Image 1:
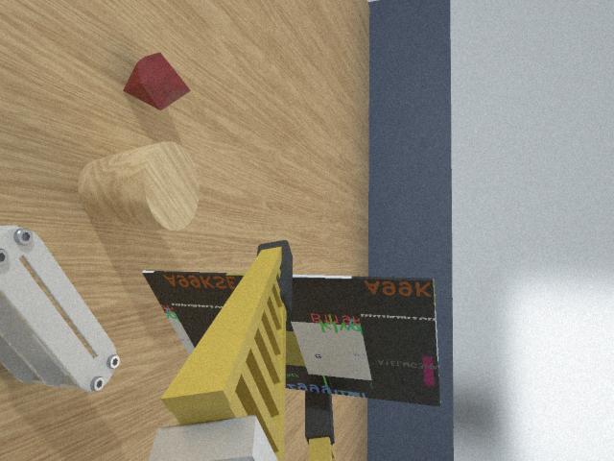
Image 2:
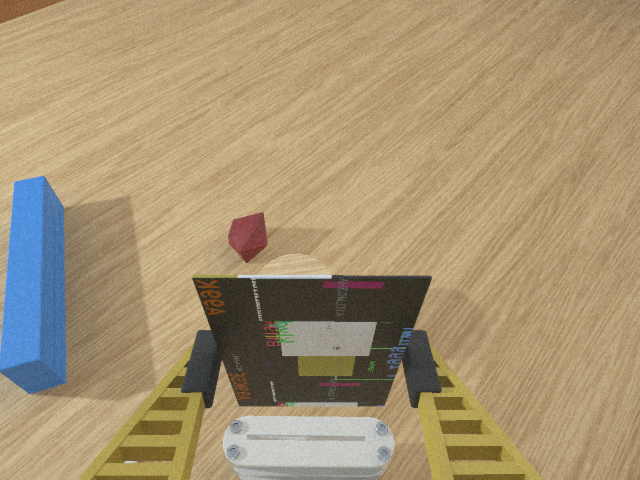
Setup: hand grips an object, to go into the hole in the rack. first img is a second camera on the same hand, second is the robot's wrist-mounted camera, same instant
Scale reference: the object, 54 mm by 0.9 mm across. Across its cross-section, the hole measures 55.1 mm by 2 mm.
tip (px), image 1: [175, 329]
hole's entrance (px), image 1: [62, 312]
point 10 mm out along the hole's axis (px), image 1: [83, 313]
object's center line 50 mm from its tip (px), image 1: [314, 340]
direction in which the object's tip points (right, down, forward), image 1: [-0.94, 0.01, 0.33]
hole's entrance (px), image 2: [306, 437]
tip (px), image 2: [311, 405]
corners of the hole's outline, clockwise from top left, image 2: [247, 434], [364, 436], [365, 440], [247, 439]
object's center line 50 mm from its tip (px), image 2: [312, 346]
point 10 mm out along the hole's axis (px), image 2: [306, 431]
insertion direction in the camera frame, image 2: [-0.02, 0.62, 0.78]
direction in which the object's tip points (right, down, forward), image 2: [-0.02, 0.62, 0.78]
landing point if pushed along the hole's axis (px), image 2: [311, 442]
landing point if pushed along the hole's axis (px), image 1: [62, 320]
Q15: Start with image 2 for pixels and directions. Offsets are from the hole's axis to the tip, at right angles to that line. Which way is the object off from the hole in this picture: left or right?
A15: right
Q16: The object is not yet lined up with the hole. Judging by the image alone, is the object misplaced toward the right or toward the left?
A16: Toward the right
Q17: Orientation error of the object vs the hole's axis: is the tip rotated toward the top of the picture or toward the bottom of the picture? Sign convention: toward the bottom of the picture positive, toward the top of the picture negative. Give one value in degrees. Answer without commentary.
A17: 0
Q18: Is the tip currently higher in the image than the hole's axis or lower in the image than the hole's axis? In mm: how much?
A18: lower, 2.0 mm
